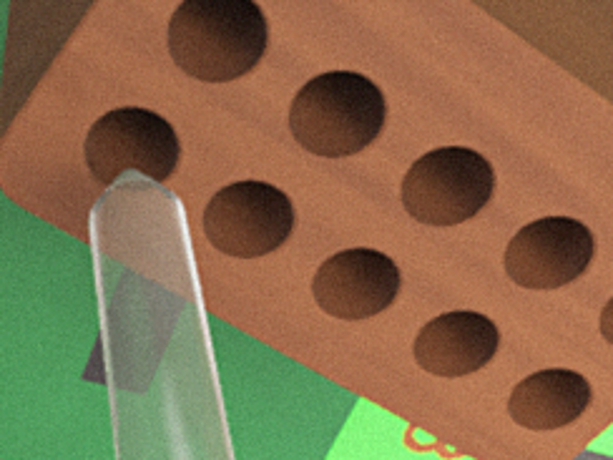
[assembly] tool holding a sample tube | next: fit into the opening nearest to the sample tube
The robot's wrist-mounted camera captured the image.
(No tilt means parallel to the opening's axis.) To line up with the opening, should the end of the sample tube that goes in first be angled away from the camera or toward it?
toward

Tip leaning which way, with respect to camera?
Away from the camera.

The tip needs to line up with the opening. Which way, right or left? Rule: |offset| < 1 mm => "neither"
neither

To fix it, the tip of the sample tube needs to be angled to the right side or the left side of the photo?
It needs to be angled to the right side.

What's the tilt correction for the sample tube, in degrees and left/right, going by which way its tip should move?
4° right
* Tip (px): (130, 179)
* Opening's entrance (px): (131, 152)
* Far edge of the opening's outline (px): (131, 193)
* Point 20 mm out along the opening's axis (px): (132, 239)
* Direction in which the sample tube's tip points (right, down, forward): [-0.11, -0.69, 0.72]
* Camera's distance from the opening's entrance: 20.9 cm
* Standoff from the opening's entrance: 0.0063 m
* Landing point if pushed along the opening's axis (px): (130, 153)
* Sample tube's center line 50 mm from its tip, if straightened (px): (132, 437)
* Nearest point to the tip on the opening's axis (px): (131, 178)
